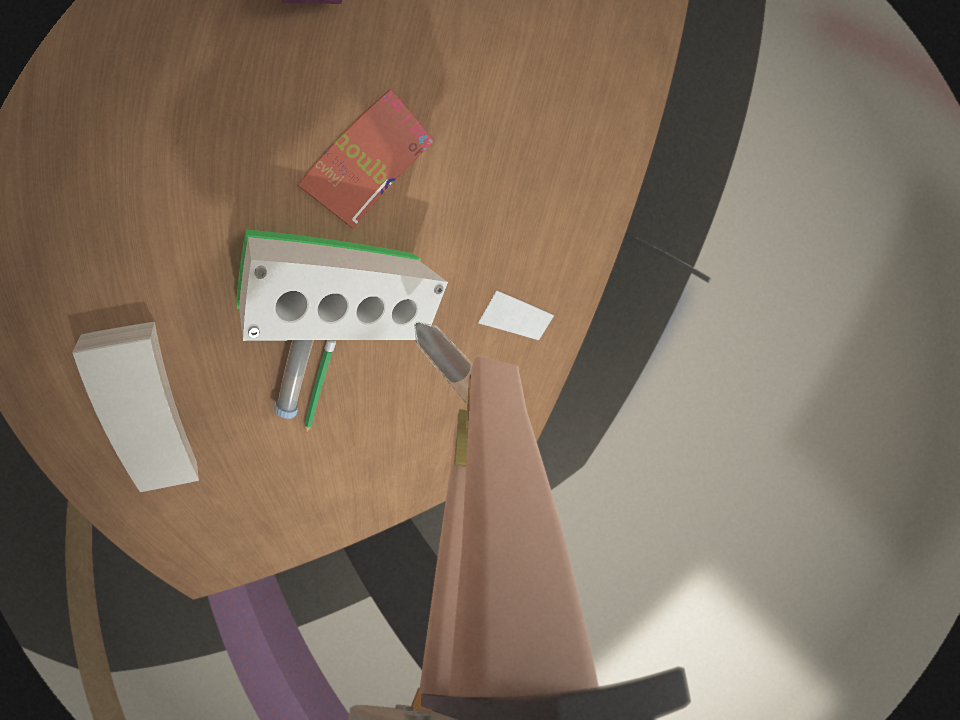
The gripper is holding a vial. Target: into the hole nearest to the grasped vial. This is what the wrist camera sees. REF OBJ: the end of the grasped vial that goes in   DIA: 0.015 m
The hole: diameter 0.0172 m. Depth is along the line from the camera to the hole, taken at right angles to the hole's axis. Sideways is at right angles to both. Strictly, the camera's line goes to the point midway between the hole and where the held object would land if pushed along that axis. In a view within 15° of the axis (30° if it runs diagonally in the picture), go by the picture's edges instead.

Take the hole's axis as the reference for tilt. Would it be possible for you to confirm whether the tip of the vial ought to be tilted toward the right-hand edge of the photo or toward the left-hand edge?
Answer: It ought to be tilted toward the left-hand edge.
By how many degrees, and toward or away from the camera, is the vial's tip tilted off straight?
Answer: 1.9 degrees, away from the camera.
